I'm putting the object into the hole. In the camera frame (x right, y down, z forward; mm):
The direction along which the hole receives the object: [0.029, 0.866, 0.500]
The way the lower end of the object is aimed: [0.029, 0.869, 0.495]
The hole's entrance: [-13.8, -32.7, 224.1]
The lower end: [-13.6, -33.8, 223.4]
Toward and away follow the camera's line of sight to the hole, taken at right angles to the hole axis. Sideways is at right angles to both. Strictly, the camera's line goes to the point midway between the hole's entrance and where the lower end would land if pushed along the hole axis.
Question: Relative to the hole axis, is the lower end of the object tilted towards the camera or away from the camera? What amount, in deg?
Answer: towards, 0.3°
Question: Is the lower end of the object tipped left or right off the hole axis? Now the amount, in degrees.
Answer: left, 0.1°
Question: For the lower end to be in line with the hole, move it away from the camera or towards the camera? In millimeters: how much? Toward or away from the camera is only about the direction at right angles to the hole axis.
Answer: 0 mm
